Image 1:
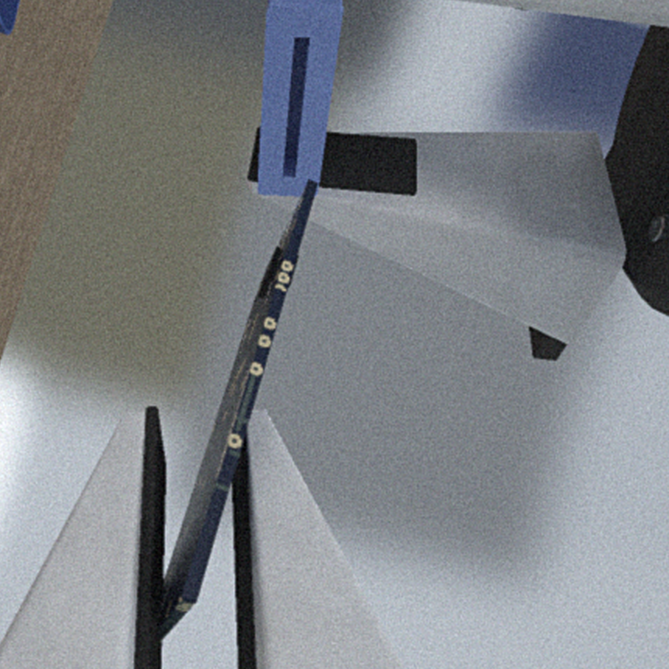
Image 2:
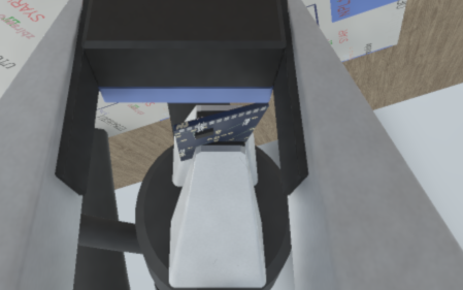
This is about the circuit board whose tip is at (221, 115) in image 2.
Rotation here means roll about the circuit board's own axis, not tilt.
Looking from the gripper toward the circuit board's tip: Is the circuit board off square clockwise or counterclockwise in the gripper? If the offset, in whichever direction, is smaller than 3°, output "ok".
Clockwise

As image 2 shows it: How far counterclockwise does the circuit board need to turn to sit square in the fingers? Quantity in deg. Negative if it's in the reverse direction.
-15

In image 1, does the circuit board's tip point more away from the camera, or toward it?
Away
